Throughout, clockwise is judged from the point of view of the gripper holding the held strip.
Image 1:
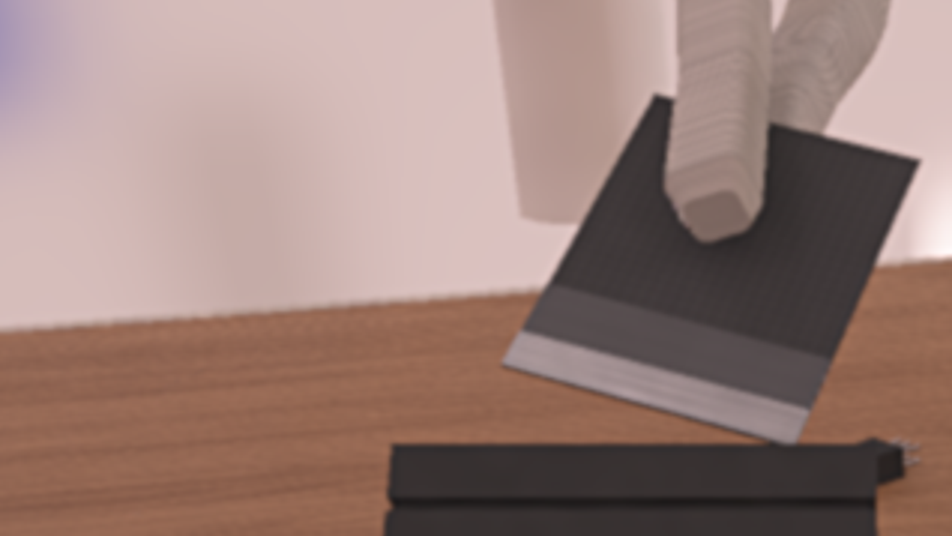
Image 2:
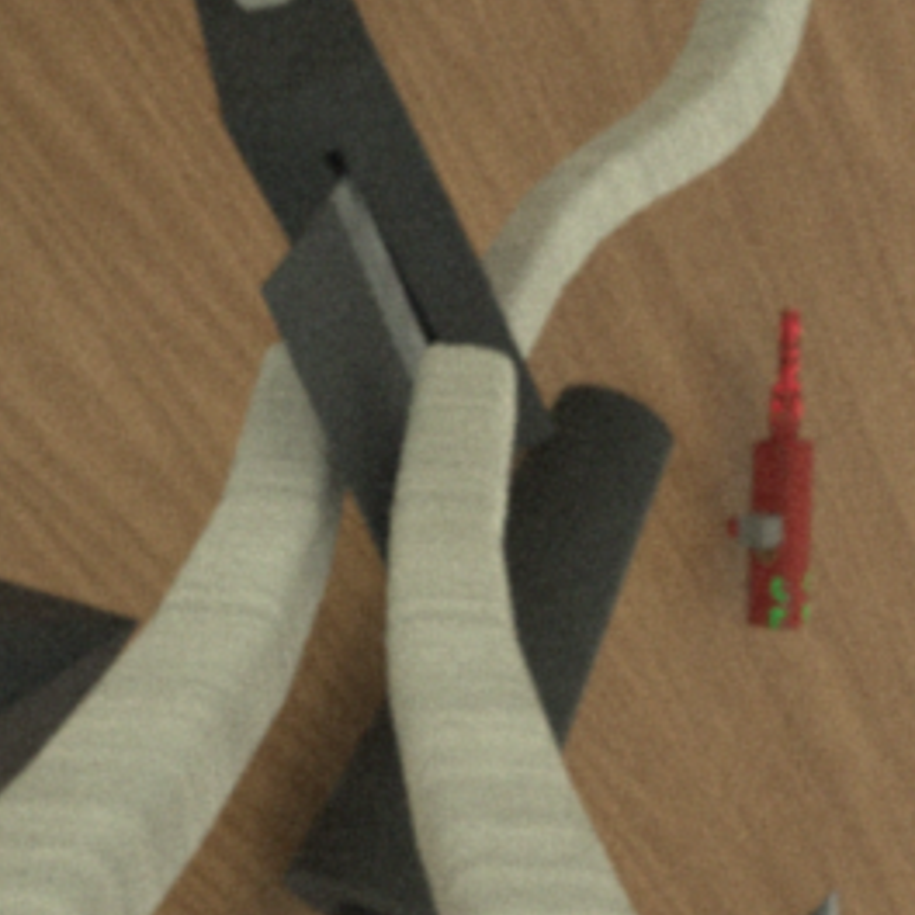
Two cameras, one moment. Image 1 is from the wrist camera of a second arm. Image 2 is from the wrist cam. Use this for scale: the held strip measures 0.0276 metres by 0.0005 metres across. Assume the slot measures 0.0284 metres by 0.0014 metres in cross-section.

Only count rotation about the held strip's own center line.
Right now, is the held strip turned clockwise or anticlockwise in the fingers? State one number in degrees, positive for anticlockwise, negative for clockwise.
23
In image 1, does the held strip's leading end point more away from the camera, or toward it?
Toward
